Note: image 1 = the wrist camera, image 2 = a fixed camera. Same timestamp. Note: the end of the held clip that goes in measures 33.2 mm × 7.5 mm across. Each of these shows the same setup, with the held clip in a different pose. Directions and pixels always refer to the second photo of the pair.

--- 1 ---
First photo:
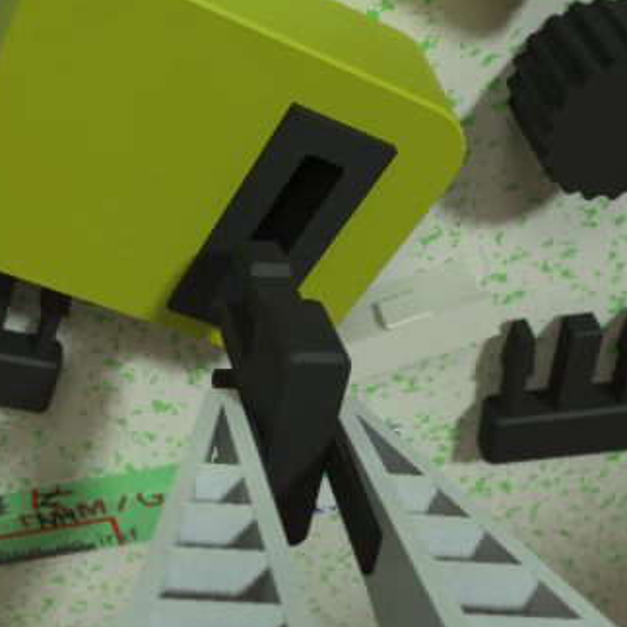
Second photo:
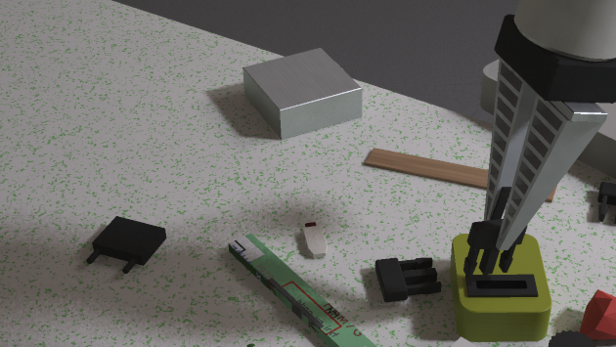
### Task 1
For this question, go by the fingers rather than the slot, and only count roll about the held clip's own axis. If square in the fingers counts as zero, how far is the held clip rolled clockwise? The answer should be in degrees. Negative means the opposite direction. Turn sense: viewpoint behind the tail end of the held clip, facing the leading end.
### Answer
0
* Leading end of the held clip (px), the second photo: (485, 271)
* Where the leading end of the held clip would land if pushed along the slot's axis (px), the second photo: (484, 282)
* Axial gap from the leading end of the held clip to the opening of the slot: 10.4 mm

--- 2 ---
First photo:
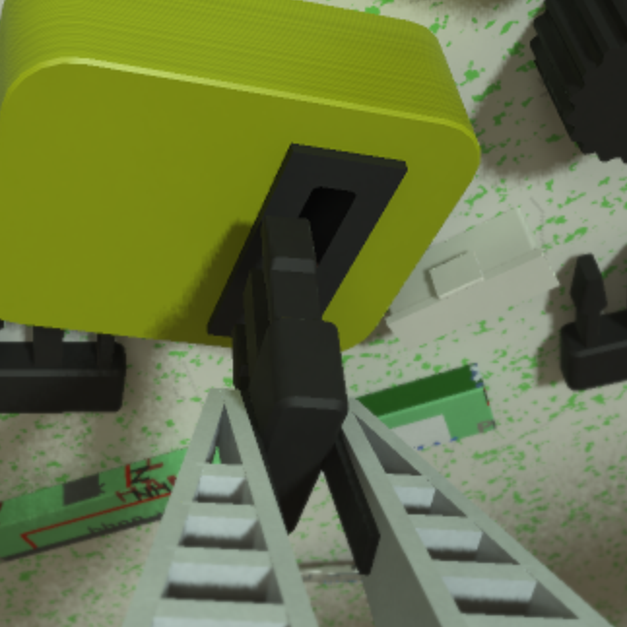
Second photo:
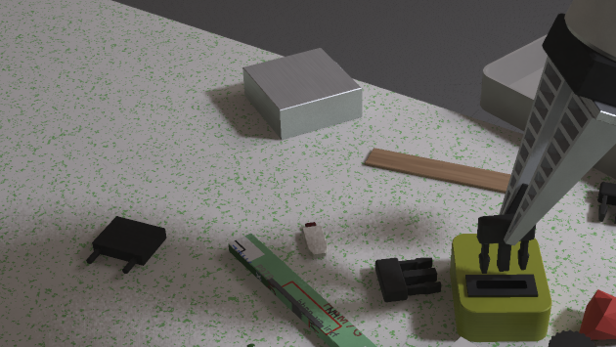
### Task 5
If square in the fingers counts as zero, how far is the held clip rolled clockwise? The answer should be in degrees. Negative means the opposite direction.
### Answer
0
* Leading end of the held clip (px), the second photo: (502, 268)
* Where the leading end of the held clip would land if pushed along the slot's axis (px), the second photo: (501, 277)
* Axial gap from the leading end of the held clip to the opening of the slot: 7.6 mm

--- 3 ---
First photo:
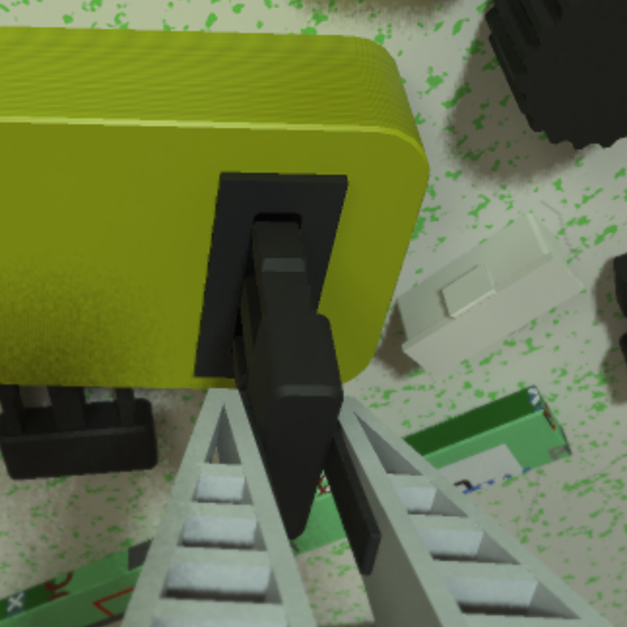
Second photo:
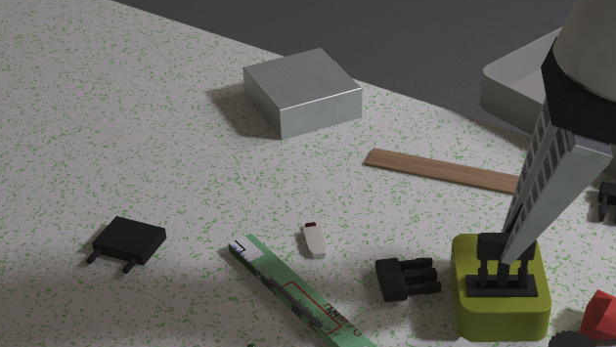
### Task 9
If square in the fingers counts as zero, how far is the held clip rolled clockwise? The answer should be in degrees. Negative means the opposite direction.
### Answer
-3
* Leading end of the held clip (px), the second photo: (501, 284)
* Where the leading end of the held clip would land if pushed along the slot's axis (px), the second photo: (501, 284)
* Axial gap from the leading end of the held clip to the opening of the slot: 0.2 mm
